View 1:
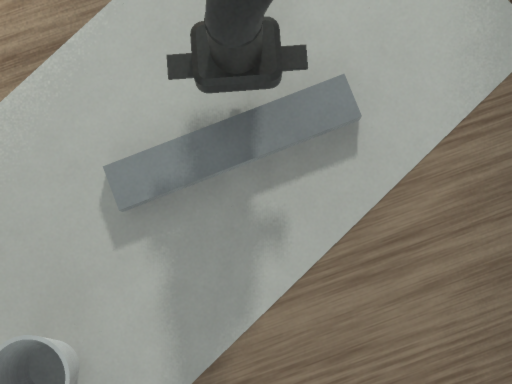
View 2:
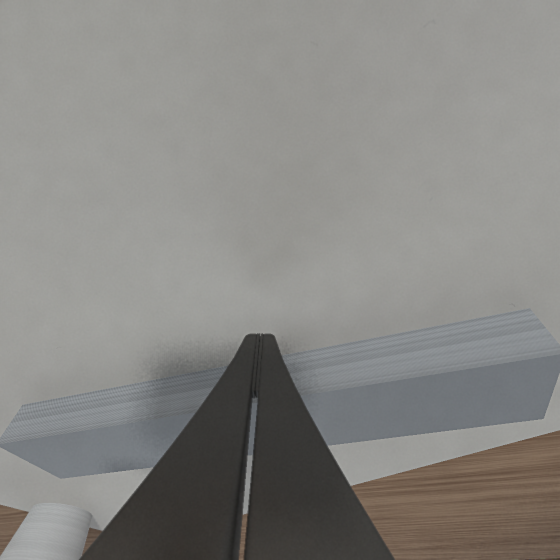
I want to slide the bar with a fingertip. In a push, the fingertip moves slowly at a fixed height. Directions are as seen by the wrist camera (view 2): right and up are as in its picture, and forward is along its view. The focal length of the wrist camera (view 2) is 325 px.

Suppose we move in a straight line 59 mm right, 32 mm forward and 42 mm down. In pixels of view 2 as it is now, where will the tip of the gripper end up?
(399, 419)

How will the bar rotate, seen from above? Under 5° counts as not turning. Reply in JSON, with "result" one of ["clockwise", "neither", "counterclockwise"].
{"result": "clockwise"}

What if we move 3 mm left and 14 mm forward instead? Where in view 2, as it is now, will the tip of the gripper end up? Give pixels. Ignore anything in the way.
(255, 330)

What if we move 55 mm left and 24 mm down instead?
(97, 409)
